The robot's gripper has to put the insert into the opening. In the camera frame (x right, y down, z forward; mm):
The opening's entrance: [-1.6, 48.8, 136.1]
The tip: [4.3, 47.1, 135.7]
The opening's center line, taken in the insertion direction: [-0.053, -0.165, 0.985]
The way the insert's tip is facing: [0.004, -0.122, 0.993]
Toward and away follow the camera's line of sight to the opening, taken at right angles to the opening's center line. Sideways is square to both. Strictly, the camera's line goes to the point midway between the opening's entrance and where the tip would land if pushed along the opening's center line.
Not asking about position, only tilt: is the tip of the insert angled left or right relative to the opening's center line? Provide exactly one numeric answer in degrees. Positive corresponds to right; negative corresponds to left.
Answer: 3

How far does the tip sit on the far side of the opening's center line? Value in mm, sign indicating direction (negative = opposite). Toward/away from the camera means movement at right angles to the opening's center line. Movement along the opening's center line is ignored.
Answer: -1.1

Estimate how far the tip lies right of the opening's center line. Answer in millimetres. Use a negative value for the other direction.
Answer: 6.0

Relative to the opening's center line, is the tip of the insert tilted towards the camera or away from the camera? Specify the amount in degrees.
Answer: Away, 3°
